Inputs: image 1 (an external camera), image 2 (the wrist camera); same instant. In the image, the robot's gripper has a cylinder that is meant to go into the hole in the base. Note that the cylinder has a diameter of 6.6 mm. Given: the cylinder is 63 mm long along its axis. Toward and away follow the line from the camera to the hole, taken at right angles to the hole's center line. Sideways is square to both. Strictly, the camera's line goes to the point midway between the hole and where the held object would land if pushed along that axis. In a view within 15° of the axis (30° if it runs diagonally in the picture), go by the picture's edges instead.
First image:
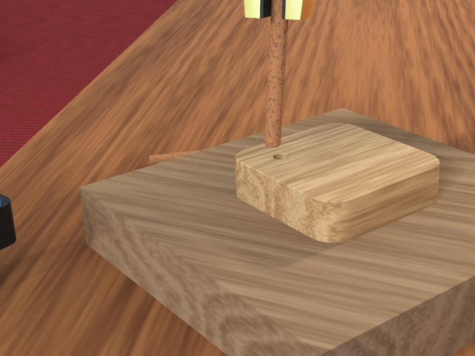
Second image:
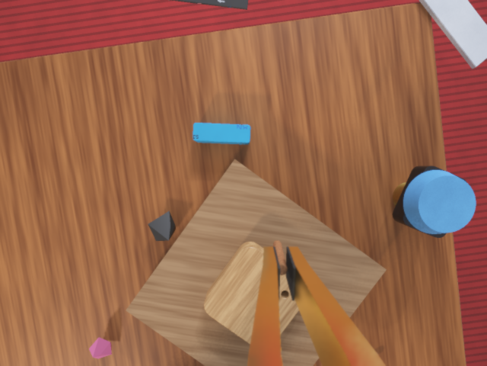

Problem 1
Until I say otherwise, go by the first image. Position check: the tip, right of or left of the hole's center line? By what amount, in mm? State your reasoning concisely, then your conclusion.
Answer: Tip at x=272, y=144, hole at x=280, y=156
Gap along the axis ≈ 27.5 mm
Pushed straight in, it lands at x=273, y=206
Its miss has a component of 7.9 px left
Scale that way ≈ 2.25 px/mm
Offset = 7.9 / 2.25 = 3.5 mm
Final answer: left, 3.5 mm

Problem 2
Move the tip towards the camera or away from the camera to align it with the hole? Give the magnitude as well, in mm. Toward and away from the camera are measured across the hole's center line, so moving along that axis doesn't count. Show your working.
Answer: The first image: tip at x=272, y=144, hole at x=280, y=156
The second image: tip at x=277, y=244, hole at x=284, y=294
Let g be the gap along the axis, d the offset away from the first image's camera, and s the offset to the right in the first image
s ≈ -3.5 mm
In the first image it looks 4.7 mm out along the axis: 0.92 g + 0.38 d = 4.7
In the second image it looks -37.0 mm out along the axis: 0.42 g + 0.91 d - 0.05 s = -37.0
Solving: g = 27.2 mm, d = -53.4 mm
Final answer: away, 53.4 mm

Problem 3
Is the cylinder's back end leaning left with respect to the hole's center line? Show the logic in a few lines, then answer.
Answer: Tip at x=272, y=144
50 mm back along its center line: x=279, y=23
If it were straight, that would be at x=270, y=21
The difference has a component of 8.4 px right
At about 2.66 px/mm, that's 8.4 / 2.66 = 3.2 mm
Its back end leans asin(3.2 / 50) = 4° that way, so its tip points left
Final answer: no
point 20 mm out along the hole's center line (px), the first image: x=280, y=116
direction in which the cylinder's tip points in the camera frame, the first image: [-0.03, 0.89, 0.45]
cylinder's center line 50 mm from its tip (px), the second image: x=280, y=263
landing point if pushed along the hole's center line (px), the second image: x=273, y=236
